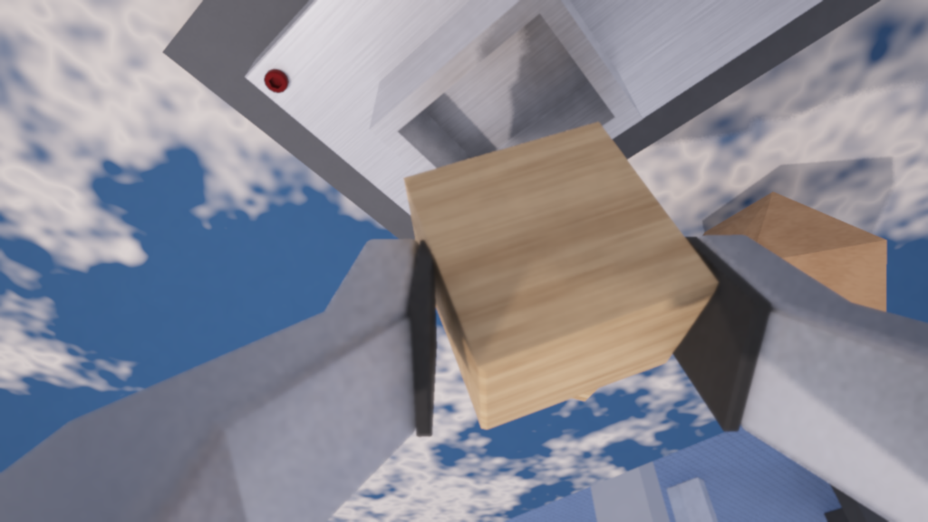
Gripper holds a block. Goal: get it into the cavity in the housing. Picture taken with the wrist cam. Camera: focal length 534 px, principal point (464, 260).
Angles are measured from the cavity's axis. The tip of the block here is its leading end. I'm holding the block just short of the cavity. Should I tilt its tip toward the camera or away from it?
Away from the camera.

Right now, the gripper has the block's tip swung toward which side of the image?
Left

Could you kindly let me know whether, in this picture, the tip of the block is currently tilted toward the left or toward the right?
The tip is tilted toward the left.

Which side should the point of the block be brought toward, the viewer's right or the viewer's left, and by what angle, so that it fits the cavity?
The viewer's right, 16.5°

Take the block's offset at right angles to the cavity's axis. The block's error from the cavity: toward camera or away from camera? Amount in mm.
Away from camera, 4.3 mm.

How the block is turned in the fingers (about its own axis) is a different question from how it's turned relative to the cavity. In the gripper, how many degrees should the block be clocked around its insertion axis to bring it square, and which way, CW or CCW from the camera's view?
2.7° CW

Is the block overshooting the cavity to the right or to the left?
left

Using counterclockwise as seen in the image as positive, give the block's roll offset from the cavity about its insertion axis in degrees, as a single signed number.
-35.9

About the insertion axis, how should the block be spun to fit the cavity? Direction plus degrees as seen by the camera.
CCW 35.9°

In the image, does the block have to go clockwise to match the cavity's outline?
No.
